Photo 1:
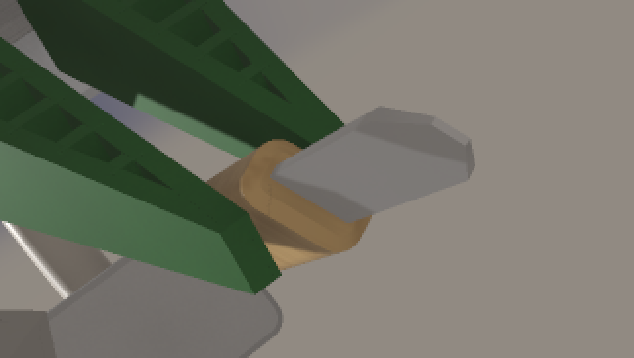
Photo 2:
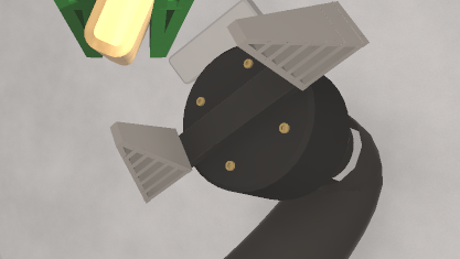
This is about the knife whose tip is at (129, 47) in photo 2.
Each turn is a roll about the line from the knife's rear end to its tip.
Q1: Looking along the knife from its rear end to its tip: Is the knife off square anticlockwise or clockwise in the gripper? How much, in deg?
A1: clockwise, 23 deg
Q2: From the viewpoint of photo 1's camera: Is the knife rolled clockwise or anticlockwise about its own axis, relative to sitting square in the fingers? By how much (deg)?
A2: anticlockwise, 23 deg
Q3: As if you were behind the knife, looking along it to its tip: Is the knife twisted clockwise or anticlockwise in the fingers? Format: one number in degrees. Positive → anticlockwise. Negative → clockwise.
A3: -23
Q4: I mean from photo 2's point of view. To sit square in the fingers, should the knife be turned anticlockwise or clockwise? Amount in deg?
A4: anticlockwise, 23 deg
